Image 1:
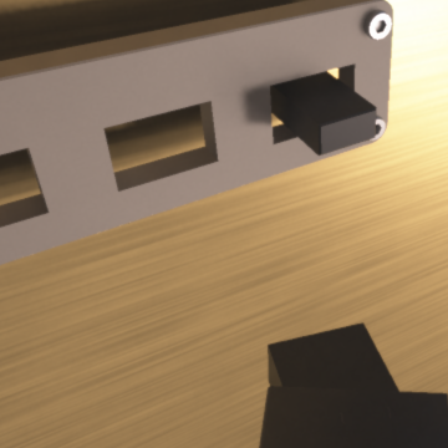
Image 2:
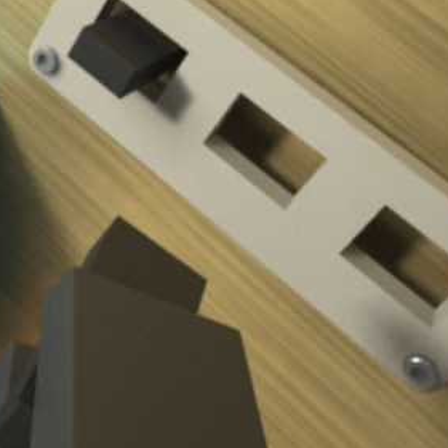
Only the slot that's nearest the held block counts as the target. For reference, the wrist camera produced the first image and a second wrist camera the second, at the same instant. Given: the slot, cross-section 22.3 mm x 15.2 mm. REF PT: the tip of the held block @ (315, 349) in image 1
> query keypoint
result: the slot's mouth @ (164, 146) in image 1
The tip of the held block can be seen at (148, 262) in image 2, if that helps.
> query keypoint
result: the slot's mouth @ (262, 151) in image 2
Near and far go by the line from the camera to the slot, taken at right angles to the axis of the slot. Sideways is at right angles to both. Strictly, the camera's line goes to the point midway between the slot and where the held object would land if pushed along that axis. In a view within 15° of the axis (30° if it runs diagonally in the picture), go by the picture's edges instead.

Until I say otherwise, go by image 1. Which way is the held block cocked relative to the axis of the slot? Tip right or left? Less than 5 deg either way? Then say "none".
right
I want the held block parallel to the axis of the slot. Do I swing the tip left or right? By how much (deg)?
11 deg left
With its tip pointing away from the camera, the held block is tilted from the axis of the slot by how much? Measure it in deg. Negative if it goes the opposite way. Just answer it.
6
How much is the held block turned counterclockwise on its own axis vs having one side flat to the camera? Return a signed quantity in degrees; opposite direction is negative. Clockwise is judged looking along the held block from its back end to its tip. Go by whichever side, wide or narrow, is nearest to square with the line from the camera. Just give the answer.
-17
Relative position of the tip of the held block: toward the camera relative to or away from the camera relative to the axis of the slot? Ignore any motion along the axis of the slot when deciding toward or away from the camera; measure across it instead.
away
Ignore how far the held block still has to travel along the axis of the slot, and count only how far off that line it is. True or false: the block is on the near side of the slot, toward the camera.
False
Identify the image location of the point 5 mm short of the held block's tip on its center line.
(325, 374)
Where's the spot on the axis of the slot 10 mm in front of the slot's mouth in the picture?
(182, 168)
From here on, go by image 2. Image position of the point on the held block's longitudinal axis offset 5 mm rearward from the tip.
(138, 285)
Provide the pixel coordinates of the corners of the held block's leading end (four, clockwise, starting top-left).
(120, 217), (203, 278), (176, 307), (95, 247)
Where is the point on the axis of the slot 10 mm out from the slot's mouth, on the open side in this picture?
(248, 167)
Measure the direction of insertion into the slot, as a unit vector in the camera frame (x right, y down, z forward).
[0.47, -0.23, 0.85]
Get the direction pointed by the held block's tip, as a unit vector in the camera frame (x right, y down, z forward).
[0.31, -0.37, 0.88]
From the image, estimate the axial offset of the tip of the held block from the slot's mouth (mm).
59.9
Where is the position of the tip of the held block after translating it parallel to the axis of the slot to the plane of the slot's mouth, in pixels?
(270, 130)
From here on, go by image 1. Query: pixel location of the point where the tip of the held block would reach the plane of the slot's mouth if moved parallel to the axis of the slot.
(174, 163)
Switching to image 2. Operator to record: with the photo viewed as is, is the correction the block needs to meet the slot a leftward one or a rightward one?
Leftward
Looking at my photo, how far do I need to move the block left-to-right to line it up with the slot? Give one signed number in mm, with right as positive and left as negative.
-1.4 mm
